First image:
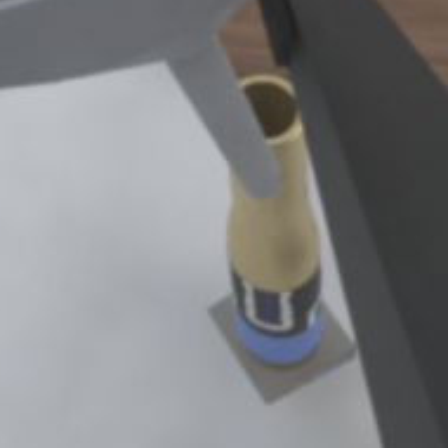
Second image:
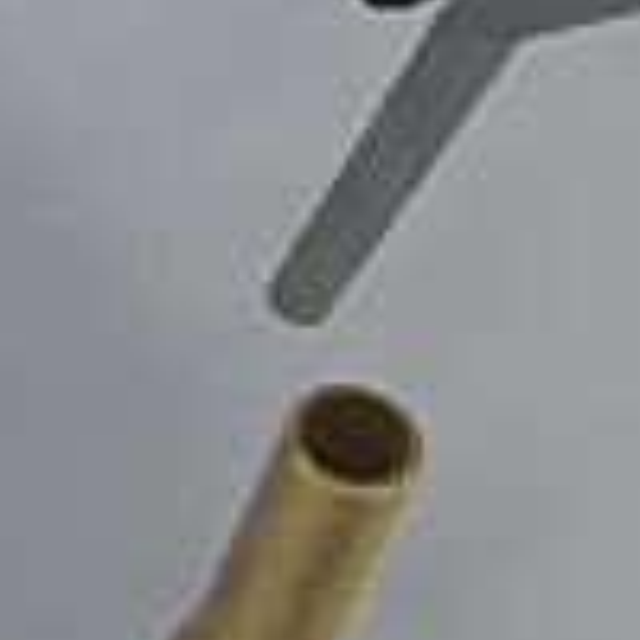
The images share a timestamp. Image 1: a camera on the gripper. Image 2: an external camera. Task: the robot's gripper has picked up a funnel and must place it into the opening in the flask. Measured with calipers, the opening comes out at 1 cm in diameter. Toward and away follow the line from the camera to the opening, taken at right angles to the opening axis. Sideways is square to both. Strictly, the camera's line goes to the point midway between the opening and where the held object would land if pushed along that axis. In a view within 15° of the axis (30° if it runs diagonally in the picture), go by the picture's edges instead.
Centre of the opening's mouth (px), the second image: (355,437)
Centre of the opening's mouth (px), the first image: (263,109)
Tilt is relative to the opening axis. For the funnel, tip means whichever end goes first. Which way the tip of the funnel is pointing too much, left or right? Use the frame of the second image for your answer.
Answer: It points too much to the left.
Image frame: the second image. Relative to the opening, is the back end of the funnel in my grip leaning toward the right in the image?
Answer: Yes
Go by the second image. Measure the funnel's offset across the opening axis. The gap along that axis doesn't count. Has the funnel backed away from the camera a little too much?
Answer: Yes
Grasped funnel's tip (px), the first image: (261,179)
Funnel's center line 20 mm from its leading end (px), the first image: (219,102)
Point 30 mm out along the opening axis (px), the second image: (459,218)
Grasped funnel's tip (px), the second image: (296,303)
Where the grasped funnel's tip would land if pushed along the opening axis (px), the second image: (285,326)
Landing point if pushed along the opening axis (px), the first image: (262,191)
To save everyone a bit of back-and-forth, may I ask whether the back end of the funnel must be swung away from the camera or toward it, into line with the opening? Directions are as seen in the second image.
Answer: Toward
